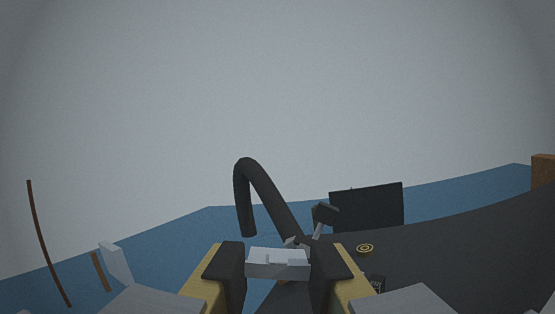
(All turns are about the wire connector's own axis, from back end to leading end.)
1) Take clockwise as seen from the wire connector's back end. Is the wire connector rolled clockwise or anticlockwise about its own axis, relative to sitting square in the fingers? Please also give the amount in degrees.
4° clockwise
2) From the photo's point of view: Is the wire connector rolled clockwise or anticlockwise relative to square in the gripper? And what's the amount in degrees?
4° clockwise
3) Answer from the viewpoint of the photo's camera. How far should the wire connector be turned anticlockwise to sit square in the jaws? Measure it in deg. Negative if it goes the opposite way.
4
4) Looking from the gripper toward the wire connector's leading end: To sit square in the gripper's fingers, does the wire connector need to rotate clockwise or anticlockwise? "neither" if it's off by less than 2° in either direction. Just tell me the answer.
Anticlockwise
